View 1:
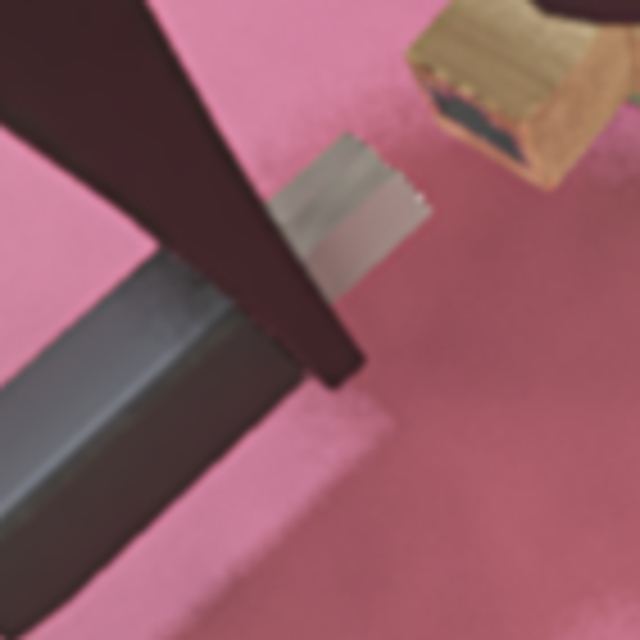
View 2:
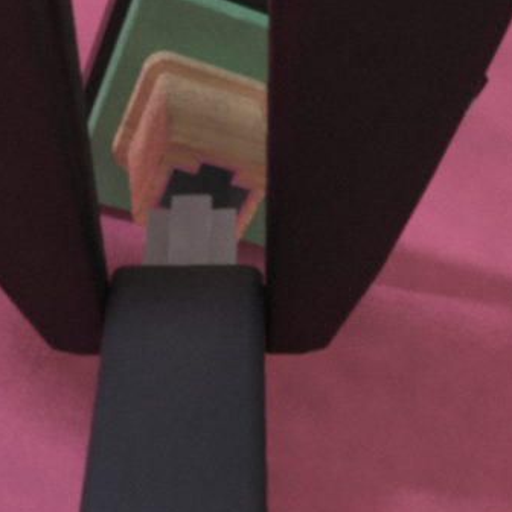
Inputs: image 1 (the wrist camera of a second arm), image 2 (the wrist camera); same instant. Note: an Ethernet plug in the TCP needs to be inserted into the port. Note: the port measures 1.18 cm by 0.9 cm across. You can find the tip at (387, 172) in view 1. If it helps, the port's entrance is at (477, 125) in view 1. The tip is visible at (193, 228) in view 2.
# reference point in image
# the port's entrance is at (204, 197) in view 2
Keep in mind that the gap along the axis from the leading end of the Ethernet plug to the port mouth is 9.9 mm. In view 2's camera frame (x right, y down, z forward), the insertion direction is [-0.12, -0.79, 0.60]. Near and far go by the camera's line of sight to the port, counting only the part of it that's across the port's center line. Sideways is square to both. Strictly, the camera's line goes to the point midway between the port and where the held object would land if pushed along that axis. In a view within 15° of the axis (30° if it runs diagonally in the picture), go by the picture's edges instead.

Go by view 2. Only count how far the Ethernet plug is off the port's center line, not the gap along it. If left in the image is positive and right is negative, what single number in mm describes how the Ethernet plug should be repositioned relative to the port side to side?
-2 mm
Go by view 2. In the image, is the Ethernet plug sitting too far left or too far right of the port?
Left
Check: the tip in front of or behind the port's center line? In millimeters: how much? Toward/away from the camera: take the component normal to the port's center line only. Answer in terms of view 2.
in front, 3 mm
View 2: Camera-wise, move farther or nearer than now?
Farther
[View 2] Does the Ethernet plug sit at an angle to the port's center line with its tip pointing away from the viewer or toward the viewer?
away
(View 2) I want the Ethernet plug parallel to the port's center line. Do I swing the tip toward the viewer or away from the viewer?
toward
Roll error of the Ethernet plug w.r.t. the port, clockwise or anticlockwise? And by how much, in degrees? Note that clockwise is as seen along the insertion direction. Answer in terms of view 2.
anticlockwise, 24°
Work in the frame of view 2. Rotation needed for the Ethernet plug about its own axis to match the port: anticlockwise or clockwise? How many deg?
clockwise, 24°
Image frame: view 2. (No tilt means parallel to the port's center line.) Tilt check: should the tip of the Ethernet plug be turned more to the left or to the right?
left
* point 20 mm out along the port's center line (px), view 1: (354, 268)
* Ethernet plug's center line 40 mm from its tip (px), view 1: (82, 449)
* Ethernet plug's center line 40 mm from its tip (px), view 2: (180, 458)
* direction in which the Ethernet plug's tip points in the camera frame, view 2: [0.01, -0.77, 0.64]
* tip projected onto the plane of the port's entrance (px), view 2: (186, 182)
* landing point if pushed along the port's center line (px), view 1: (448, 102)
